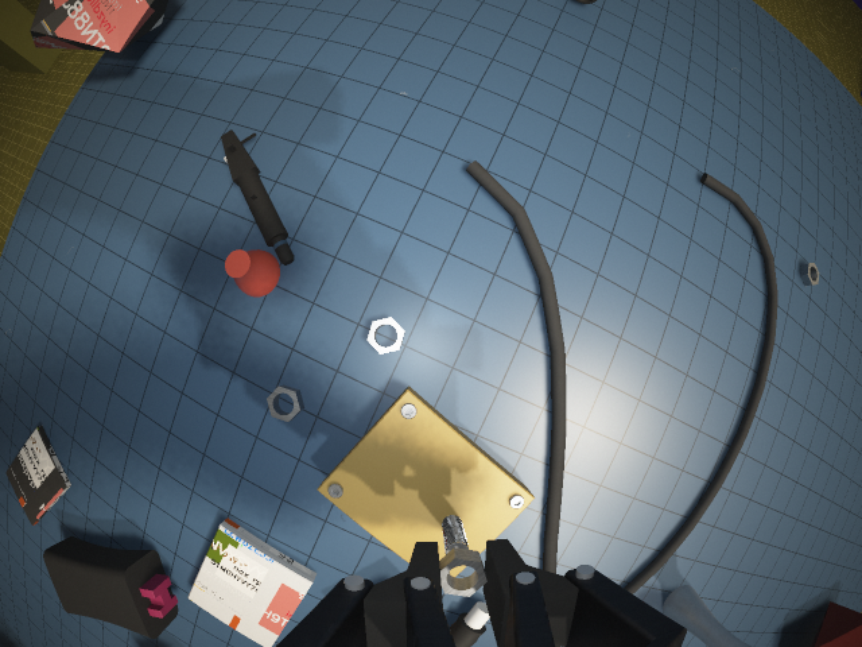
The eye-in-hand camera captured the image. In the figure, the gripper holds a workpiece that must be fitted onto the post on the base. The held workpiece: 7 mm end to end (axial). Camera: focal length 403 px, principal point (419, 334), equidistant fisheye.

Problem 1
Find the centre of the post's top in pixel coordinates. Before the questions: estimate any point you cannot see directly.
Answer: (457, 552)
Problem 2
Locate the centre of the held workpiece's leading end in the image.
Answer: (461, 566)
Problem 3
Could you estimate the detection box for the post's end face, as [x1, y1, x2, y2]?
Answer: [445, 542, 469, 562]
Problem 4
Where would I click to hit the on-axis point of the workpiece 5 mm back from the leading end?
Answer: (462, 575)
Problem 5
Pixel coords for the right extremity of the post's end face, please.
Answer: (469, 550)
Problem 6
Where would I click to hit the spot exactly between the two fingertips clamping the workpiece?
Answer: (461, 568)
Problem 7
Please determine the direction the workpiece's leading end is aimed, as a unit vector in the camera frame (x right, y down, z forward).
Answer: [0.04, 0.01, 1.00]
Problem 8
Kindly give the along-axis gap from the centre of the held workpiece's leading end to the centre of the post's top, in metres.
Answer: 0.0115 m
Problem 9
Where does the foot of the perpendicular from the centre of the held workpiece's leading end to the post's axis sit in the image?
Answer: (460, 570)
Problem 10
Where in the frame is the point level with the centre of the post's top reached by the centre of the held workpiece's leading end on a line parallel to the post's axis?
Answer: (457, 548)
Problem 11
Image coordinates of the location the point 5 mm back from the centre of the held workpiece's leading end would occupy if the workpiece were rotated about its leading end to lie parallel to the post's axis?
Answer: (462, 574)
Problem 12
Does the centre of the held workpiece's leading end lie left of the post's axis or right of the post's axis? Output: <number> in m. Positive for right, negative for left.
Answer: 0.0003
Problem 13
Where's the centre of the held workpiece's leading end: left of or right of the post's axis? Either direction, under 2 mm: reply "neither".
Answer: neither
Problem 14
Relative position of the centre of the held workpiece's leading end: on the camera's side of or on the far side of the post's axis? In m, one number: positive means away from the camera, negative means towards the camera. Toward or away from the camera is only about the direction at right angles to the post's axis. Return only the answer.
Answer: -0.0014
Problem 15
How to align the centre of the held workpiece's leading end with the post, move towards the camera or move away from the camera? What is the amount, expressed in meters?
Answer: Away, 0.0014 m
